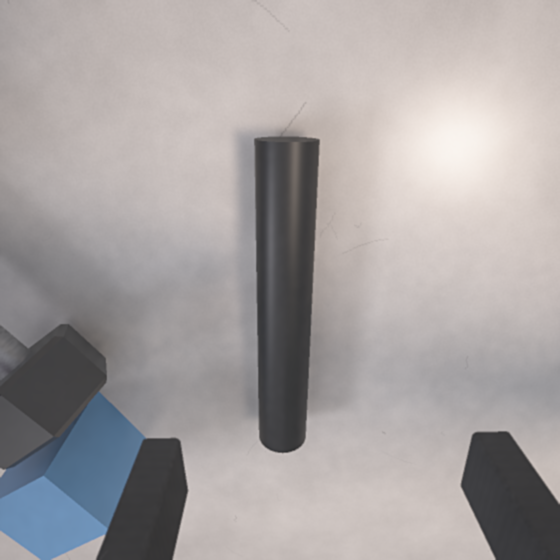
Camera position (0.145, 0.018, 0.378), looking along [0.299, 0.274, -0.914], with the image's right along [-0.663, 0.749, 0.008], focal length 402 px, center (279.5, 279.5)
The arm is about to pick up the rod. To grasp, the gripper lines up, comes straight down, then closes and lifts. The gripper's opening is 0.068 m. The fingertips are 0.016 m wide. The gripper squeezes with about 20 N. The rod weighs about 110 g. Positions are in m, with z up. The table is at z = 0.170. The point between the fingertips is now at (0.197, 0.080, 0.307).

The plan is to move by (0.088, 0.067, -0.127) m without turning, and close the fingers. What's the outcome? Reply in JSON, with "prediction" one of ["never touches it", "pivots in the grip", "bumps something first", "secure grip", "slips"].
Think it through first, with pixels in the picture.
Open fingertips: (229, 426) and (335, 424)
Their height above the table: 0.010 m
Way in: clear.
The fingers overlap it by 0.020 m from their tips.
Width at the pads: 0.029 m
Once gripped, the pads press on it head-on.
Weight: about 110 g
Center of mass: (284, 311), 0.086 m horizontally from the middle of where it's gripped
The pads can hold that.
Answer: {"prediction": "secure grip"}

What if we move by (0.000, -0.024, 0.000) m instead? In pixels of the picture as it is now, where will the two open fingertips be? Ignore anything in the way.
(98, 414) and (398, 408)

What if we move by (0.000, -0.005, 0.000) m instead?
(167, 455) and (451, 449)

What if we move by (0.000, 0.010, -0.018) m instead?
(224, 430) and (459, 425)
